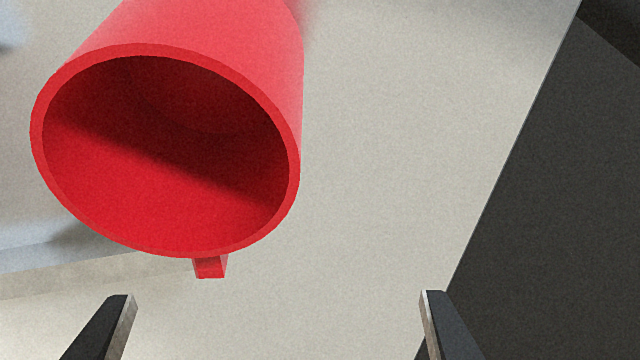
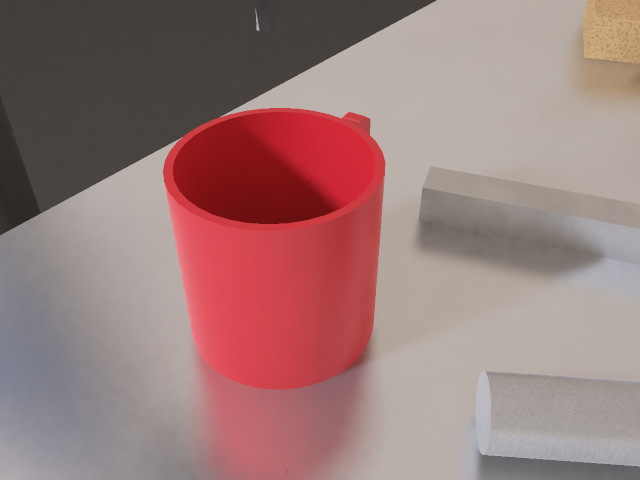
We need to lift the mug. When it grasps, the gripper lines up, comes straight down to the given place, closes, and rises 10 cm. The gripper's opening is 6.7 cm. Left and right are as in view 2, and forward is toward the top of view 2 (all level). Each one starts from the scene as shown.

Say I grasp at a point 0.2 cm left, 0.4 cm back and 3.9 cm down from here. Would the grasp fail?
Yes.

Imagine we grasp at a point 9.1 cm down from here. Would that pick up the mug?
Yes

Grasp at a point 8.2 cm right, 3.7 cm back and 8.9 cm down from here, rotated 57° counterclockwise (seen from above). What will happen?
A finger hits the mug on the way in.
